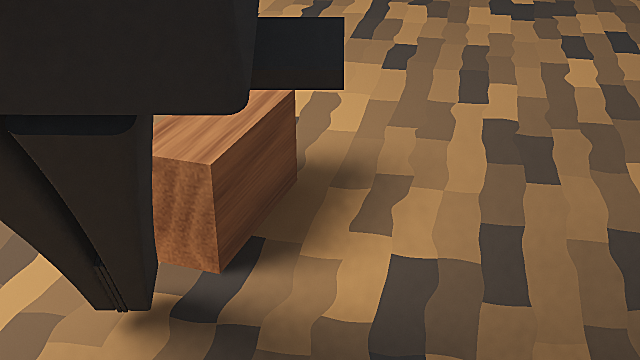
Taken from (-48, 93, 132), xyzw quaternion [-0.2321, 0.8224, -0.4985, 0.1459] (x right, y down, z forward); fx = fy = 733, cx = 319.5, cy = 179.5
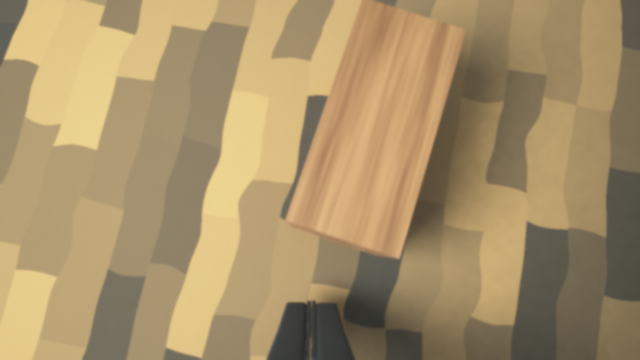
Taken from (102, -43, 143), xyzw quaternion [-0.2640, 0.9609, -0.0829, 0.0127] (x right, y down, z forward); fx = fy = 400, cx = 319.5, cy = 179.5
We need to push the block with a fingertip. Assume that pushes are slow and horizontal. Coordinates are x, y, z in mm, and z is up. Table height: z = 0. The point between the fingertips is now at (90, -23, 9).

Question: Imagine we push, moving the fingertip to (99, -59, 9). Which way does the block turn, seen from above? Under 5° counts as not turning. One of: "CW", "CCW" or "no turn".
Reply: no turn
